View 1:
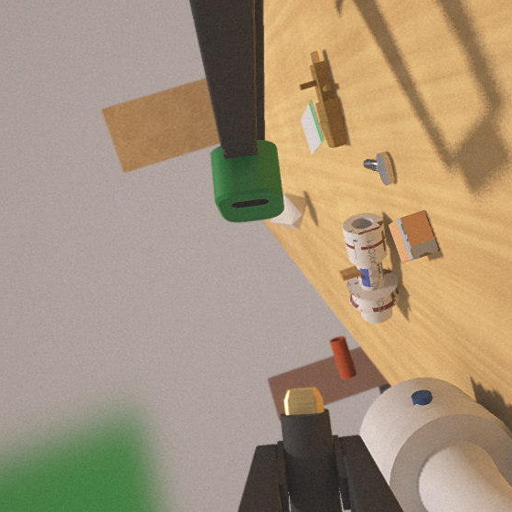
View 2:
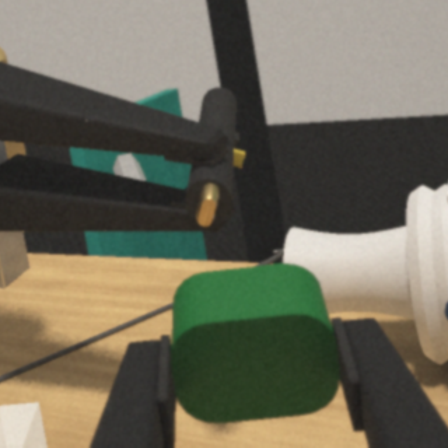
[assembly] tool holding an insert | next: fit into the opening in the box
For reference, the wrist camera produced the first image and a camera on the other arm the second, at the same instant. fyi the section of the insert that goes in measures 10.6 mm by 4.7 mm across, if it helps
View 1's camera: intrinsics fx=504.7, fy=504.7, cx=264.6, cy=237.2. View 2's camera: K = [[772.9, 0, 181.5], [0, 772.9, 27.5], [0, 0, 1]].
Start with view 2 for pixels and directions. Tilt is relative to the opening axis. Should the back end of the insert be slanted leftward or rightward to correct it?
It should be slanted leftward.
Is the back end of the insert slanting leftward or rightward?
It slants rightward.
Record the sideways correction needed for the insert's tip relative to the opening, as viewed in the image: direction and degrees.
Right, 5°
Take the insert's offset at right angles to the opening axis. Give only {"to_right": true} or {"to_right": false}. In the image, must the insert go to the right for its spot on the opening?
{"to_right": true}
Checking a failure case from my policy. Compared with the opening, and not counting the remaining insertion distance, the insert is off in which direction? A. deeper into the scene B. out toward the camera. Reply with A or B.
A
